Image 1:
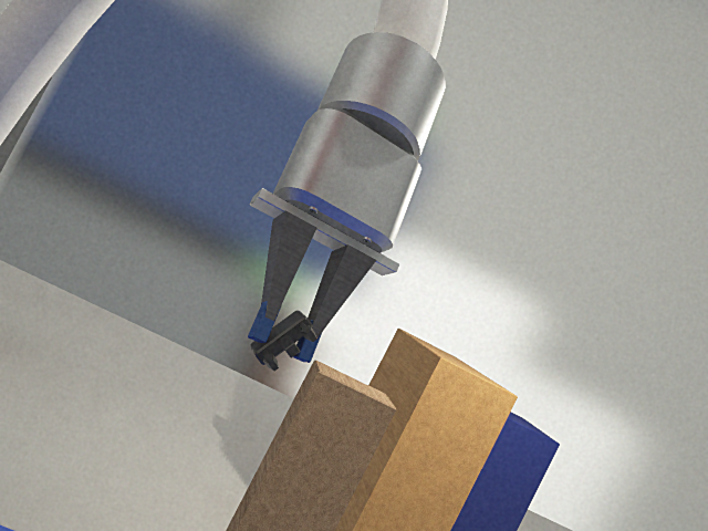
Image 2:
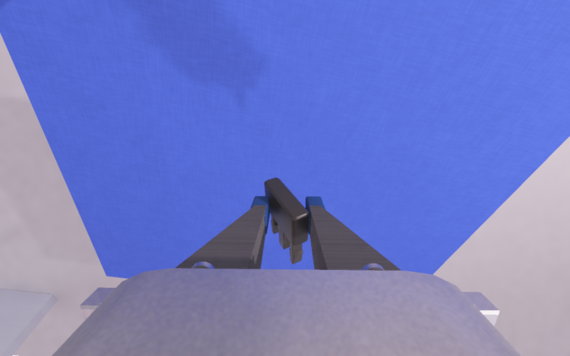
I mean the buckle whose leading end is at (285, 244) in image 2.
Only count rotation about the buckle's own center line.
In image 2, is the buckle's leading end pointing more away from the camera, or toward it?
away
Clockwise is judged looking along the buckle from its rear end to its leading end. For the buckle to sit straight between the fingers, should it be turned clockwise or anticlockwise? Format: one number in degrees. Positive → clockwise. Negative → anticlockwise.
27.9
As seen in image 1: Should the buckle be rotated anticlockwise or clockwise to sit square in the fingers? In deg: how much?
27.9° anticlockwise
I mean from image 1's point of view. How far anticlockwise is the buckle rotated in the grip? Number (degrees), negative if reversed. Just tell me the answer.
-27.9
